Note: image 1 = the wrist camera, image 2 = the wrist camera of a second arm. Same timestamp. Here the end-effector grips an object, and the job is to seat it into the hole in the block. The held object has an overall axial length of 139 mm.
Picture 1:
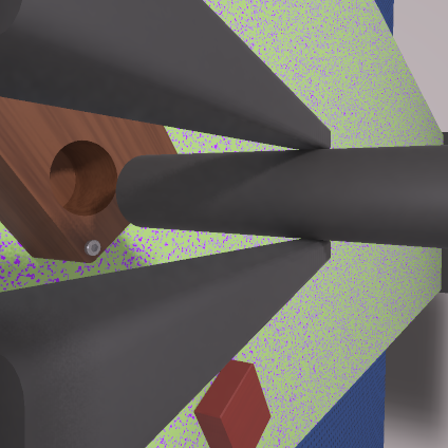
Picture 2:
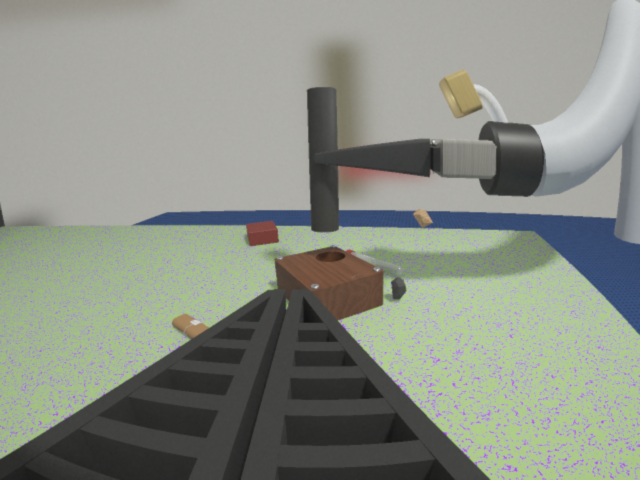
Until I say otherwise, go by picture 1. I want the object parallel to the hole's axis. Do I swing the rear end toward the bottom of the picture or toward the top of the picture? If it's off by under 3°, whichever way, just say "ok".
ok
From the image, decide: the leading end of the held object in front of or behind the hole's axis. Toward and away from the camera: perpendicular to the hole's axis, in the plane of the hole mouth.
behind
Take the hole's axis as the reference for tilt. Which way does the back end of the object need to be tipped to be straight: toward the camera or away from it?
The back end needs to be tipped away from the camera.
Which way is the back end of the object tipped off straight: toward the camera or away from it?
The back end is tipped toward the camera.
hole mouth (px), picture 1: (86, 178)
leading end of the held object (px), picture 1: (146, 191)
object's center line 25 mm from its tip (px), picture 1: (196, 192)
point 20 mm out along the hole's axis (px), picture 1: (122, 177)
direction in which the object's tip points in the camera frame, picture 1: [-0.90, -0.02, 0.43]
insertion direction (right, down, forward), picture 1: [-0.91, 0.00, 0.40]
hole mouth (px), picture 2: (330, 256)
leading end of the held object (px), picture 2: (325, 229)
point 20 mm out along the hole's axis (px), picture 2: (329, 237)
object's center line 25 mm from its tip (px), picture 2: (324, 204)
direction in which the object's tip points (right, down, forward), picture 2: [0.03, 0.96, 0.28]
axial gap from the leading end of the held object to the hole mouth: 27.5 mm
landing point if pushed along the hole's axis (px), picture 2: (326, 254)
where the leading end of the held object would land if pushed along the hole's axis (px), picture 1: (96, 191)
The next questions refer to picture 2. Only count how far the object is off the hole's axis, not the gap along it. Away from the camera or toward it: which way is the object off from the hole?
away
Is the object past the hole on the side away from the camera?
Yes
